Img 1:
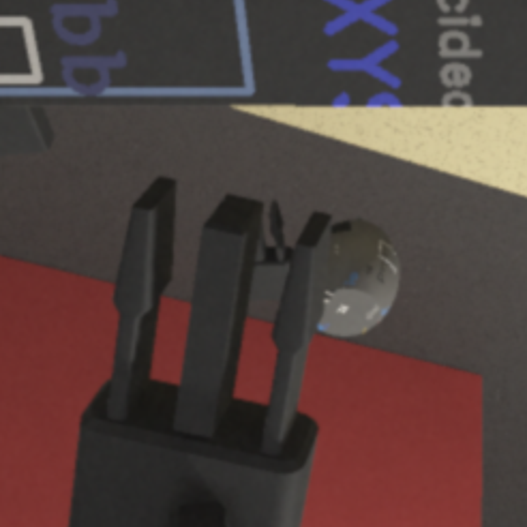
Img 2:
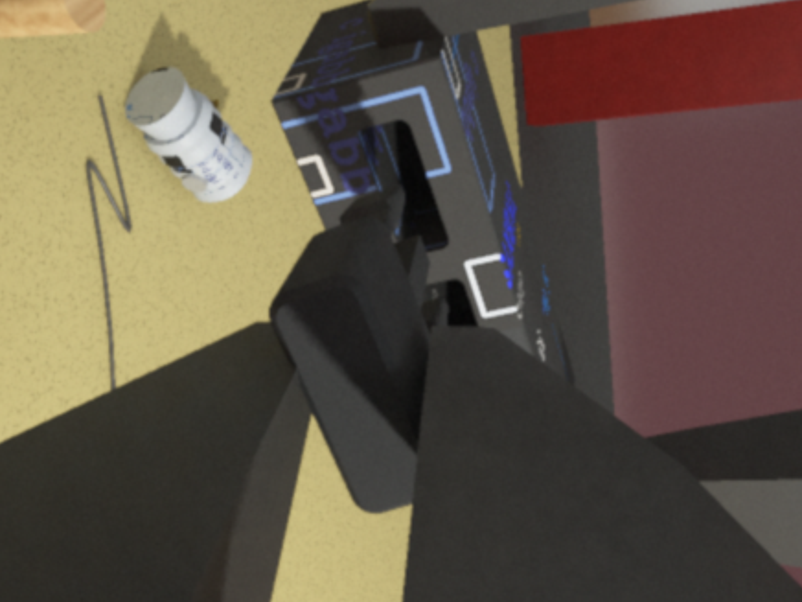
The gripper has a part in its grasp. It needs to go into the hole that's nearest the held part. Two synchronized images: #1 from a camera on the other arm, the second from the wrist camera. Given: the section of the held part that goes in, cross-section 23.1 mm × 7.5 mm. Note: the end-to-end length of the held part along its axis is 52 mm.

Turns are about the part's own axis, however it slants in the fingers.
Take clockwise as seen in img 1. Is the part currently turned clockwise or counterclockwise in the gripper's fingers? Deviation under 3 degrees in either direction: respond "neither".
clockwise
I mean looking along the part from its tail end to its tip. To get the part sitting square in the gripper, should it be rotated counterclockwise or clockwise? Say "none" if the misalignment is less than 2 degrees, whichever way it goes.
clockwise
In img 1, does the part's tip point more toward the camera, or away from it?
toward
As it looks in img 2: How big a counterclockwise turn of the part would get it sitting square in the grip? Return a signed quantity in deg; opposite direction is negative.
-21.1
